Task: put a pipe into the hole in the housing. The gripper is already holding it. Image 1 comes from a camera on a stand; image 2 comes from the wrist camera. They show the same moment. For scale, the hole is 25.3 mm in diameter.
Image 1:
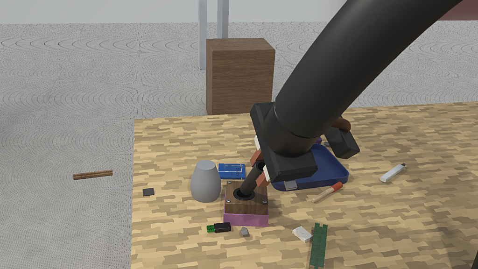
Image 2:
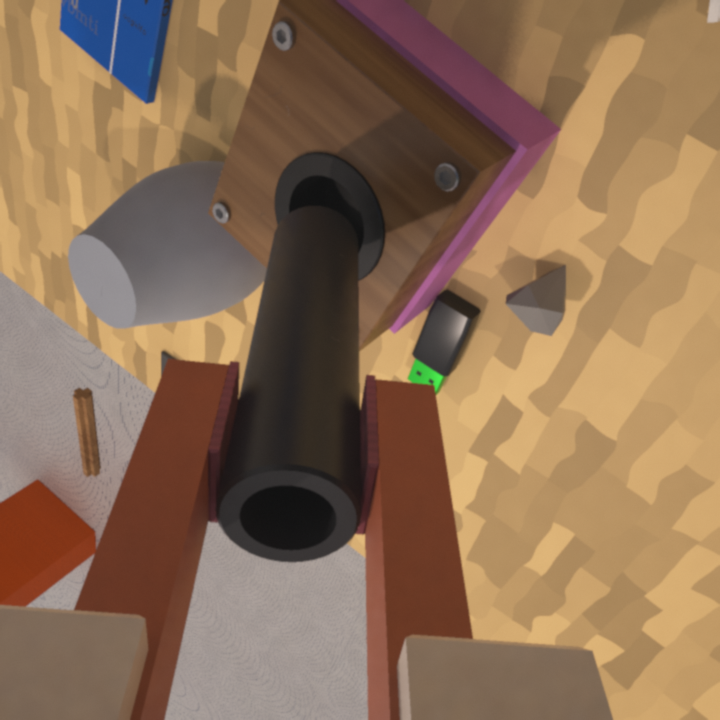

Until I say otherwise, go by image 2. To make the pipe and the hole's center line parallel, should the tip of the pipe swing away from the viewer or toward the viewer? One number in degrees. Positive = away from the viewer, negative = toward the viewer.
-28
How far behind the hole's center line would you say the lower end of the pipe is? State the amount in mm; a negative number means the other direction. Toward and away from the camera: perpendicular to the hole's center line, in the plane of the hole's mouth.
-5.7
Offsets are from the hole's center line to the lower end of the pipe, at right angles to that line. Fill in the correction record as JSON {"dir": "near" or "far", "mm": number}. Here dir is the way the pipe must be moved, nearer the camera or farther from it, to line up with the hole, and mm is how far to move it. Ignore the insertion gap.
{"dir": "far", "mm": 5.7}
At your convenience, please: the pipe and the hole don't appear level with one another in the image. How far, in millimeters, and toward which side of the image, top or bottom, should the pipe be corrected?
Toward the top, 4.2 mm
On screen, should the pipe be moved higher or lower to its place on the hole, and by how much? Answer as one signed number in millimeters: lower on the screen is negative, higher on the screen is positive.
+4.2 mm
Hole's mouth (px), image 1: [244, 193]
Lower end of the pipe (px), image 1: [246, 188]
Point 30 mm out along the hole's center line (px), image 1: [244, 178]
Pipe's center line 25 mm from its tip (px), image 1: [250, 183]
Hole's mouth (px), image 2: [325, 222]
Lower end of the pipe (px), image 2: [315, 245]
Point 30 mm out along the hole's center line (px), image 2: [250, 260]
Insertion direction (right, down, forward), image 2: [0.57, -0.45, 0.69]
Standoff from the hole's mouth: 13.5 mm
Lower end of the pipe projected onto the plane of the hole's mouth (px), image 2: [346, 228]
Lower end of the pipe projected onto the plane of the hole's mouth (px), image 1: [245, 195]
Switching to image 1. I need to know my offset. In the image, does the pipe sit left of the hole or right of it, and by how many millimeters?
Right of it, 3.4 mm
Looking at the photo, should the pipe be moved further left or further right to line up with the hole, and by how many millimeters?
Further left, 3.4 mm
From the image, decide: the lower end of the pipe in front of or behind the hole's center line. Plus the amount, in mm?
In front, 6.2 mm
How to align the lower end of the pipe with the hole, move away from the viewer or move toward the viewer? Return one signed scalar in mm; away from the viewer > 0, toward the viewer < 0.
6.2
